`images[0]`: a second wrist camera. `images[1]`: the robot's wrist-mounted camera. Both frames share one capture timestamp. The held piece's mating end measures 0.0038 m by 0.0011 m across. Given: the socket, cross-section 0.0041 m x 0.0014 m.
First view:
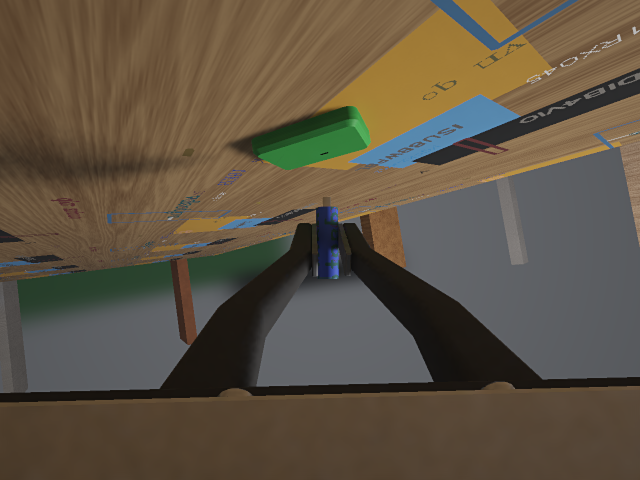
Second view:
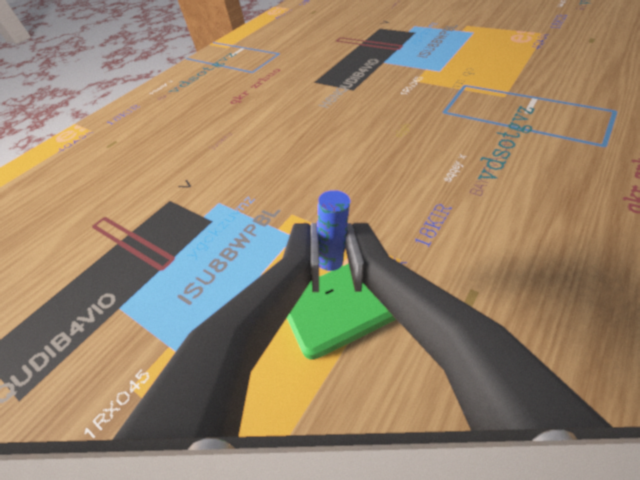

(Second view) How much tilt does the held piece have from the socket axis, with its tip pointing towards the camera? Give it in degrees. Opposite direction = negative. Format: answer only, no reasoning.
-3
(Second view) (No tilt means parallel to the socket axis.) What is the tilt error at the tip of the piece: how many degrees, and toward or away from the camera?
3° away from the camera
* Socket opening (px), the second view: [329, 291]
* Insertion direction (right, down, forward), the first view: [-0.15, -0.99, 0.04]
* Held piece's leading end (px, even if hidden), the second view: [329, 268]
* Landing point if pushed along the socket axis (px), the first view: [319, 151]
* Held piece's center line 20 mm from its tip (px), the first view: [327, 241]
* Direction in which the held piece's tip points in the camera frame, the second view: [-0.02, 0.61, 0.79]
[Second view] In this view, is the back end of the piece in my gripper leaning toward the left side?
No
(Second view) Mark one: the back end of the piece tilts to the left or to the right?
right
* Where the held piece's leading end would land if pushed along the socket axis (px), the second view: [334, 297]
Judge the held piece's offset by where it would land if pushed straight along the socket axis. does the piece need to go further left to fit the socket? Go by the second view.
yes
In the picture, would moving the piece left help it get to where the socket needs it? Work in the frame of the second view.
Yes
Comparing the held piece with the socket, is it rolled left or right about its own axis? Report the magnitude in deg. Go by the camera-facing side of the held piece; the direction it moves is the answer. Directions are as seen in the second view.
Unclear from this view: probably between 40 deg left and 9 deg left. I'd look again from closer, or from another side.
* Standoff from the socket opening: 21 mm
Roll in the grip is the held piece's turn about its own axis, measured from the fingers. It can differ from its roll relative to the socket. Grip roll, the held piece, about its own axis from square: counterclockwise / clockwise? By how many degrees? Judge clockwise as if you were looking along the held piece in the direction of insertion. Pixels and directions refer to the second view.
Unclear from this view: probably between 10 deg clockwise and 22 deg counterclockwise. I'd look again from closer, or from another side.
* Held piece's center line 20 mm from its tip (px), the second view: [331, 234]
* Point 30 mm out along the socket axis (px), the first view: [334, 217]
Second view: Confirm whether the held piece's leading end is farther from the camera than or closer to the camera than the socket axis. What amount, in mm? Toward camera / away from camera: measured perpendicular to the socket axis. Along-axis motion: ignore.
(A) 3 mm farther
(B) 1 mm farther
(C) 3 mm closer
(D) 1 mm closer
C
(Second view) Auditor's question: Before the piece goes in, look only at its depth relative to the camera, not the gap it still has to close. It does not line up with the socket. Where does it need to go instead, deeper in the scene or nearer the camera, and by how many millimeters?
Deeper in the scene, 3 mm
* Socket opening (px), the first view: [324, 153]
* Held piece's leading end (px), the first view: [326, 197]
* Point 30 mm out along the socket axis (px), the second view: [320, 247]
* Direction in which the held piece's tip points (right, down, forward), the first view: [-0.01, -1.00, 0.08]
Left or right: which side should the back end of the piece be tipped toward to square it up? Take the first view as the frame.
Right
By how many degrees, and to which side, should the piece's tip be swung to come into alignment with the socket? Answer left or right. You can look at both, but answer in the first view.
8 degrees, left
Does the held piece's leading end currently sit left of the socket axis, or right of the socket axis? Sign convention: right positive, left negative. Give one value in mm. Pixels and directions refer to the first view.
-2
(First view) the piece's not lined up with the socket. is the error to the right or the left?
to the left
